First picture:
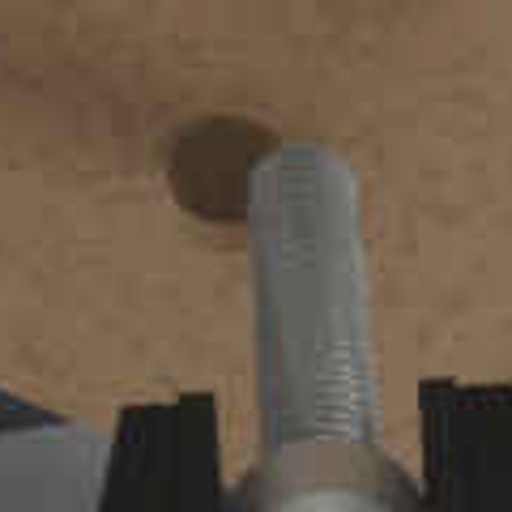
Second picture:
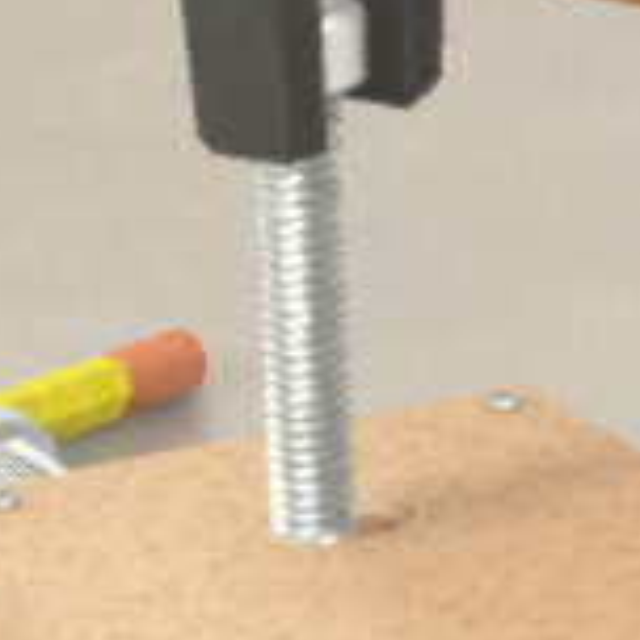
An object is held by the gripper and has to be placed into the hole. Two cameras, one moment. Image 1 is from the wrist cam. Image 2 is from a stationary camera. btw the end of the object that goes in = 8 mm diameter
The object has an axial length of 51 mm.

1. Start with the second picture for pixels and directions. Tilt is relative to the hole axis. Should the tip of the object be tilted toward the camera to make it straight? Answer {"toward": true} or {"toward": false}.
{"toward": true}
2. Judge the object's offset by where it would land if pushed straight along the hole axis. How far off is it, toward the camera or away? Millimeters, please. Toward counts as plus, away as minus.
+4.7 mm
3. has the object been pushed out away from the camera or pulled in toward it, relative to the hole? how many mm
pulled in toward the camera, 4.7 mm
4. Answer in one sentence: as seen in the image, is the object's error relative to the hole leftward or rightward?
Its error is leftward.
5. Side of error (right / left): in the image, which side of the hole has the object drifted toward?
Left
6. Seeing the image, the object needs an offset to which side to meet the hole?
The right
